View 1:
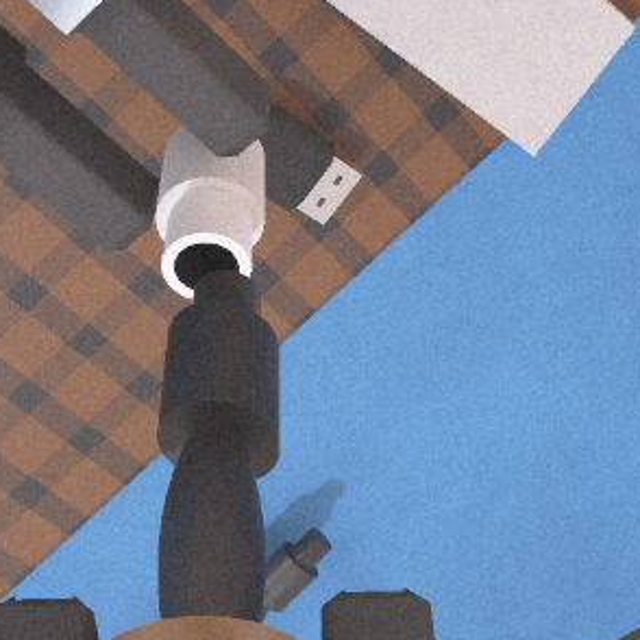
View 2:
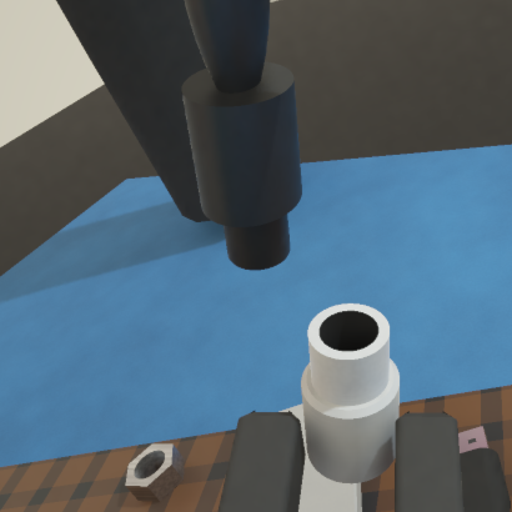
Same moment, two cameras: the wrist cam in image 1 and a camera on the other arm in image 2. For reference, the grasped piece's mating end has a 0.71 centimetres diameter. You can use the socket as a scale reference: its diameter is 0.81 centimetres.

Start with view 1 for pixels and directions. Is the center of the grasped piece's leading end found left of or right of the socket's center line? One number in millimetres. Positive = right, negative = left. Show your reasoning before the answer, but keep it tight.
Tip at (226, 294), socket at (206, 267)
Gap along the axis ≈ 16.3 mm
Pushed straight in, it lands at (231, 201)
Its miss has a component of 20.9 px right
Scale that way ≈ 8.31 px/mm
Offset = 20.9 / 8.31 = 2.5 mm
Final answer: 2.5

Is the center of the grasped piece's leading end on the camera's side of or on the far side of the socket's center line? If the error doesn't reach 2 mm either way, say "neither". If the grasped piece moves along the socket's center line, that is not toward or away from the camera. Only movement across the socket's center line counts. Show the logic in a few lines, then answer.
View 1: tip at (226, 294), socket at (206, 267)
View 2: tip at (259, 252), socket at (349, 330)
Let g be the gap along the axis, d the offset away from view 1's camera, and s the offset to the right in view 1
s ≈ 2.5 mm
In view 1 it looks 2.6 mm out along the axis: 0.65 g + 0.76 d - 0.01 s = 2.6
In view 2 it looks -10.0 mm across the axis (right is positive): 0.81 d - 0.58 s = -10.0
Solving: g = 16.4 mm, d = -10.6 mm
Final answer: Camera's side

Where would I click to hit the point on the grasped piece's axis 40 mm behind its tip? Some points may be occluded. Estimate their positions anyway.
(208, 634)

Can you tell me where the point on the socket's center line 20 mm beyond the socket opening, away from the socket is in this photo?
(197, 386)

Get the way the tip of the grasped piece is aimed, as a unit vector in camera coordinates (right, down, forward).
[-0.02, -0.60, 0.80]

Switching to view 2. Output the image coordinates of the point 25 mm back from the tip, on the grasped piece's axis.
(233, 38)

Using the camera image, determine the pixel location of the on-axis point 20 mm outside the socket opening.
(344, 203)

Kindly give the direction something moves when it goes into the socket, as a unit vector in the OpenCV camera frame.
[-0.02, 0.85, 0.53]

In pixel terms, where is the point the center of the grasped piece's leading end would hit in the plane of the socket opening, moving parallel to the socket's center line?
(272, 355)
